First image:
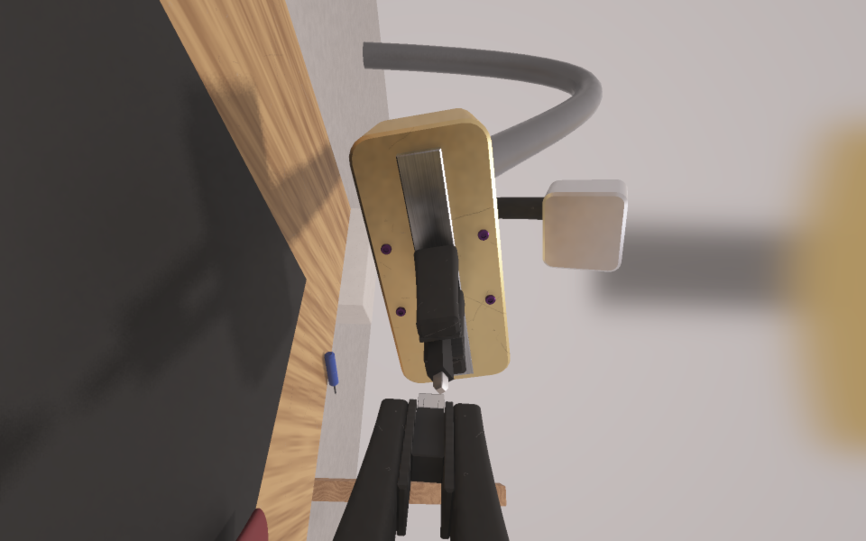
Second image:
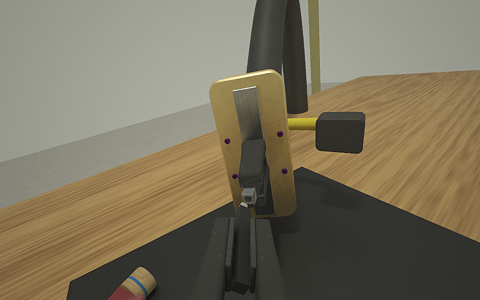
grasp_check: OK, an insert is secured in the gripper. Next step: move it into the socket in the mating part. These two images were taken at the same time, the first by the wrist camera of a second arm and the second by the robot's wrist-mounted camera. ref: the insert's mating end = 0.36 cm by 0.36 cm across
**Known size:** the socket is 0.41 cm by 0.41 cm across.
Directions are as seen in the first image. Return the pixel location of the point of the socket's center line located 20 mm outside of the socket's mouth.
x=433, y=369
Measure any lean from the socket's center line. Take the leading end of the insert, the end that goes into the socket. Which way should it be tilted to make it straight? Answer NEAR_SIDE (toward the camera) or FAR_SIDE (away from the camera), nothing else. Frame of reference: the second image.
NEAR_SIDE
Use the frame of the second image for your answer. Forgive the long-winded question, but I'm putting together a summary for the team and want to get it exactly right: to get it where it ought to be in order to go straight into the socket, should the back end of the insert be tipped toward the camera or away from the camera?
Away
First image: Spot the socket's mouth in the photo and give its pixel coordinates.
x=430, y=404
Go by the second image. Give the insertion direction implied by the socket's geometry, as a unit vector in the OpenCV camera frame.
[0.26, -0.38, 0.89]
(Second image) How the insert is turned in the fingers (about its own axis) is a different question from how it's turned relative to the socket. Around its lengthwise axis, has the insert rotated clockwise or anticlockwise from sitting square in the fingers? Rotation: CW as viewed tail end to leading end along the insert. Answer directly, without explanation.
clockwise
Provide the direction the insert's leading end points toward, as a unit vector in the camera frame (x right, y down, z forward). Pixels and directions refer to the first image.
[0.00, 0.45, -0.89]
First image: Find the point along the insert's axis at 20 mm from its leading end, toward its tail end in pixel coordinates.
x=440, y=348
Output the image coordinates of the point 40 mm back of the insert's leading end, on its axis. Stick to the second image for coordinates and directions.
x=240, y=271
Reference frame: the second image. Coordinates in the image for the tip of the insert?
x=243, y=204
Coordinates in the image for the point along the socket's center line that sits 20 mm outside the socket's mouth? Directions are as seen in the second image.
x=238, y=223
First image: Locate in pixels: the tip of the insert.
x=440, y=390
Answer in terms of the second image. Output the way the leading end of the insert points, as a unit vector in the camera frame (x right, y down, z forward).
[0.04, -0.39, 0.92]
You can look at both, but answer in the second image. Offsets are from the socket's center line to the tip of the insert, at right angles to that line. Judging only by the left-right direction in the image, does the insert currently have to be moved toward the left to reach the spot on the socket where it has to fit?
No
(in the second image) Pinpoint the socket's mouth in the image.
x=248, y=199
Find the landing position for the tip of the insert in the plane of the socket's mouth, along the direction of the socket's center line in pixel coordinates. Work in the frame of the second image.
x=246, y=195
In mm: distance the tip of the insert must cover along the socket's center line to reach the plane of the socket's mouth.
7.8 mm
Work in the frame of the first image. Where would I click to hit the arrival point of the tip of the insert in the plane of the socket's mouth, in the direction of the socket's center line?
x=440, y=406
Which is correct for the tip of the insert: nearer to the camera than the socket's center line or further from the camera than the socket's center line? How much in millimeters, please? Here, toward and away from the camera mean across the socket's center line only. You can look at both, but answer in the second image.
nearer, 2.2 mm
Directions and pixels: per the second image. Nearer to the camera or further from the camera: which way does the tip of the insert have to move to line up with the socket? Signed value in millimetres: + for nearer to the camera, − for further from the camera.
-2.2
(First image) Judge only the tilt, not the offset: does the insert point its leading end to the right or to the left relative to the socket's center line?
right
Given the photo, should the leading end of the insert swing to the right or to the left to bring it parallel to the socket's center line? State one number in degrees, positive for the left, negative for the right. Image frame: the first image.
2
